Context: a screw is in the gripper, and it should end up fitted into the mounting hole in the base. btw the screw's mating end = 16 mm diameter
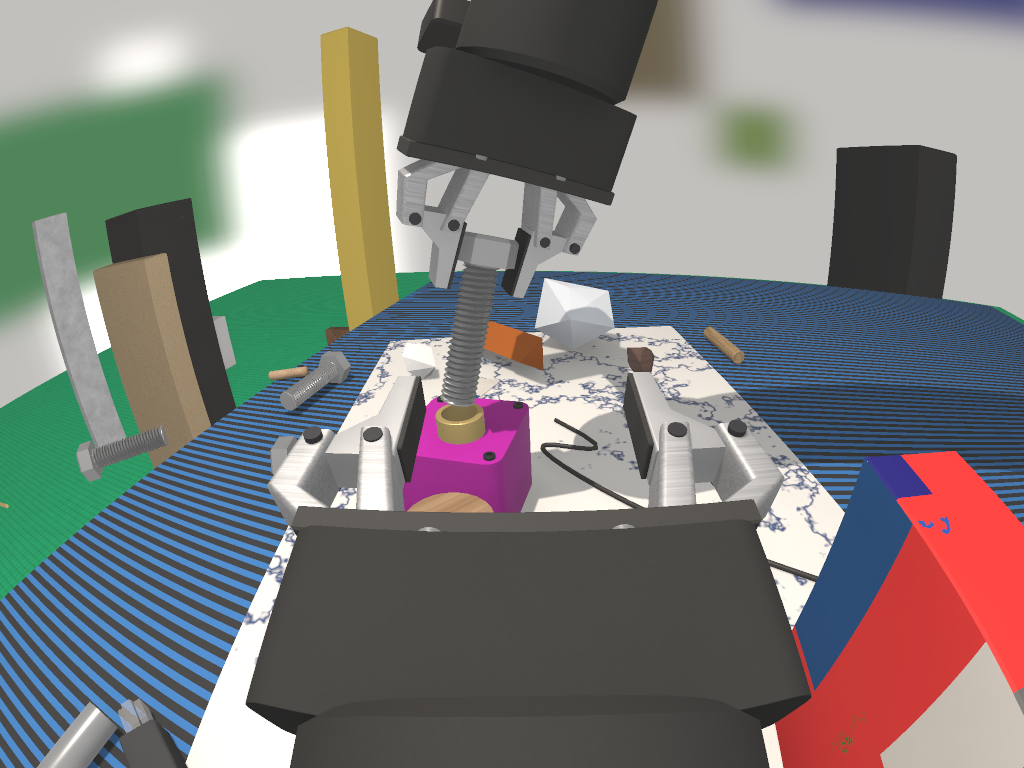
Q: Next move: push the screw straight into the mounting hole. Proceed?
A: No. Tilt the screw's tail end 15.0° left and 5.1° to the near side, pivoting on its lower end. Shift the screw 0.9 mm to the near side. Then guide it straight in.
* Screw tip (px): [457, 400]
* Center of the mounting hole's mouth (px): [459, 412]
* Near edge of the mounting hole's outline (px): [460, 421]
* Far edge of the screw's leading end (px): [456, 394]
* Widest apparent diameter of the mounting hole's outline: 37 px
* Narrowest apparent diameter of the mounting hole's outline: 17 px
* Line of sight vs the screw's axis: 69.7°
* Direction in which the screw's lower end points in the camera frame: [-0.20, 0.94, 0.27]
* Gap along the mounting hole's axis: 5.5 mm
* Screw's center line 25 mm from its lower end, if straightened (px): [451, 348]
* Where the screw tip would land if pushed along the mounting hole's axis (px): [458, 411]
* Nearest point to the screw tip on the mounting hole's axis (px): [458, 401]
